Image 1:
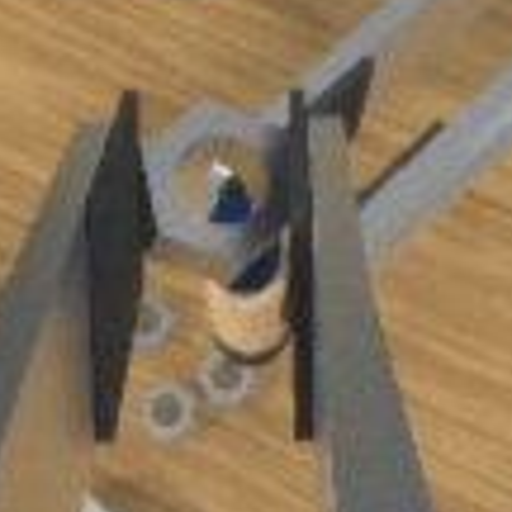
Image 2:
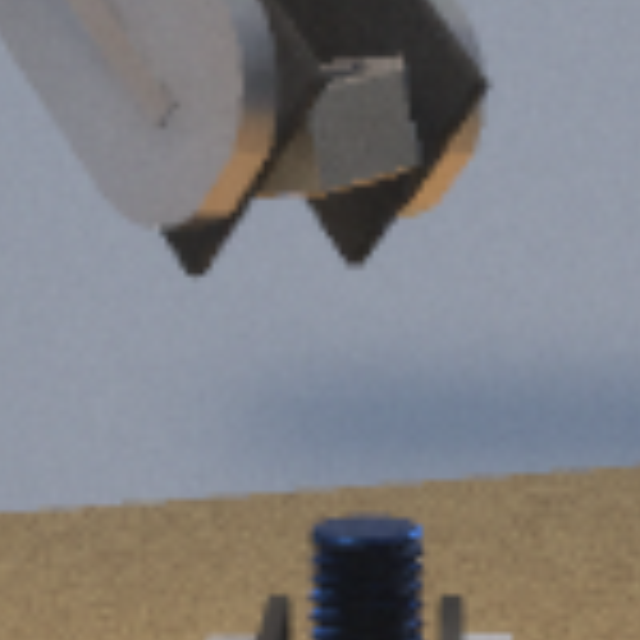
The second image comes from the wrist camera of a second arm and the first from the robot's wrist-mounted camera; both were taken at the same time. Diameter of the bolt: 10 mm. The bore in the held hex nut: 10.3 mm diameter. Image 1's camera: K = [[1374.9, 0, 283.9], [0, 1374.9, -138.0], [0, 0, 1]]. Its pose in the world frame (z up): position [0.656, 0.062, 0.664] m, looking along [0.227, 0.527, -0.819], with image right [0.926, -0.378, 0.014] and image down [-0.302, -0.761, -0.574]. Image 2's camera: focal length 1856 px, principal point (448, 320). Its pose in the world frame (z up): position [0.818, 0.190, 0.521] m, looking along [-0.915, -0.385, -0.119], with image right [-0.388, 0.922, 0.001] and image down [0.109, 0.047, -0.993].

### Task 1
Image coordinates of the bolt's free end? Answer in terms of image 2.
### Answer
(366, 526)

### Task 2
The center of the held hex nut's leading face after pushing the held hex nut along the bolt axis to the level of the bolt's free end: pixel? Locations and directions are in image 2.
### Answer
(332, 508)

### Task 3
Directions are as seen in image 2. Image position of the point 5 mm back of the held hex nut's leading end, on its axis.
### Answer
(318, 117)

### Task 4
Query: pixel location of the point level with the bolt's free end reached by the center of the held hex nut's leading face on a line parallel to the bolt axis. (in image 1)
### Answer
(217, 285)

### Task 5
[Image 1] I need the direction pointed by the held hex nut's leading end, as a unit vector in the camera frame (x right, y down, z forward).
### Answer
[-0.24, 0.55, 0.80]

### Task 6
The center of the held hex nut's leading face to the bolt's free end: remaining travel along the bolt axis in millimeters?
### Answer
29.7 mm

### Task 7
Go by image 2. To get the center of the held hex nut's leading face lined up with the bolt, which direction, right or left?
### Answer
Right

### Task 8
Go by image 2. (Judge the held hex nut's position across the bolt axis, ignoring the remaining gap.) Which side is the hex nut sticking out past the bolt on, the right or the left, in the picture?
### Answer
left

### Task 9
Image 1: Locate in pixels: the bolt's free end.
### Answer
(244, 224)

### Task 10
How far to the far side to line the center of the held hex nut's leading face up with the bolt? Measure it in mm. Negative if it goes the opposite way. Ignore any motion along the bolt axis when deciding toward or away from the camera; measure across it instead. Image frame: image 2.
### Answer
-8.2

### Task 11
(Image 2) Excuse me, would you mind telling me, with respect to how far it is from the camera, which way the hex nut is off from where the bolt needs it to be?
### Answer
Too far from the camera

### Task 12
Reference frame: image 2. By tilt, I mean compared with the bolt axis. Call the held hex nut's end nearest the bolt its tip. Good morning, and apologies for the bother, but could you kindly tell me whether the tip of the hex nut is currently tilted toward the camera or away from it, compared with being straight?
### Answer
Away

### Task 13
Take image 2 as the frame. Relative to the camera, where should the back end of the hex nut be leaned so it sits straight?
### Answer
Away from the camera

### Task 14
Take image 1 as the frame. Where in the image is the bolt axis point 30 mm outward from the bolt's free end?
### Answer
(237, 137)

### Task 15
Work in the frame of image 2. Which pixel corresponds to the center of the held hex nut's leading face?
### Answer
(329, 173)

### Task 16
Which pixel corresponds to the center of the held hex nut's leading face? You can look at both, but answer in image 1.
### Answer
(207, 205)

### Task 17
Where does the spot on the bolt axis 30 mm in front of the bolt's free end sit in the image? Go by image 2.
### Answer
(363, 171)

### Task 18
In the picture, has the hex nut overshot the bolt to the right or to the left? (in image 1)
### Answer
It has overshot to the left.

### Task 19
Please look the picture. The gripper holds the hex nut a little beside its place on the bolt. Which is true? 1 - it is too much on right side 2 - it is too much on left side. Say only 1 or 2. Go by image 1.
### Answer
2

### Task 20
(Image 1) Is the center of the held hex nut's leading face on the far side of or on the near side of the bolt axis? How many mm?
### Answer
Near side, 7.6 mm

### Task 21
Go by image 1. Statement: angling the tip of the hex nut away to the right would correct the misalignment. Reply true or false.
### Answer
true

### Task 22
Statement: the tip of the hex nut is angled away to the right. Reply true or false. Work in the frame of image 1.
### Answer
false
